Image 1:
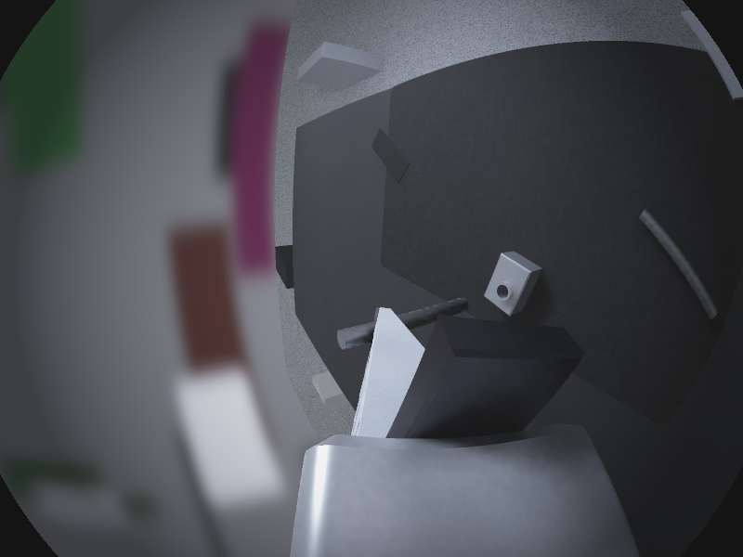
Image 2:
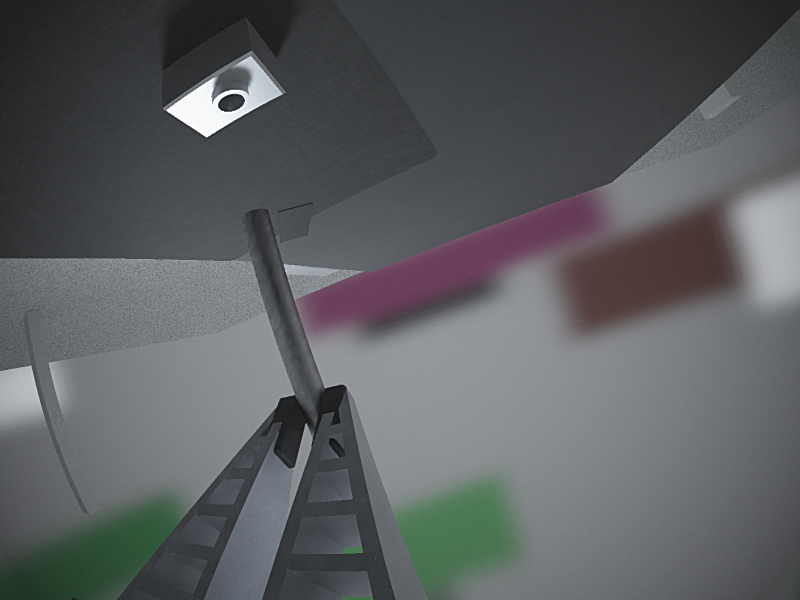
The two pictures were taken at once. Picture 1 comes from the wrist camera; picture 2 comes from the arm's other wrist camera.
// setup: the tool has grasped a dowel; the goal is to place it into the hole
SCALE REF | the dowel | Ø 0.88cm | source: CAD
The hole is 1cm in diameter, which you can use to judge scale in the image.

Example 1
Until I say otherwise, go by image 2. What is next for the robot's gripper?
It's lined up and straight, so push it straight in.
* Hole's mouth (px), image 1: [502, 291]
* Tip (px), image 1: [463, 304]
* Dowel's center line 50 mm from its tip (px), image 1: [396, 325]
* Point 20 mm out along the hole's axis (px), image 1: [487, 296]
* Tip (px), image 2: [255, 215]
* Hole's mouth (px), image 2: [231, 103]
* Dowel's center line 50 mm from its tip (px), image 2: [304, 375]
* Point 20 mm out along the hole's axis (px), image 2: [238, 146]
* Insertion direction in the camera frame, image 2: [-0.33, -0.94, 0.05]
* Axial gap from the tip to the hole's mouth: 4.62 cm
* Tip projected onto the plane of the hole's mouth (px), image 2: [232, 103]
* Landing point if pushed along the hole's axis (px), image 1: [501, 291]
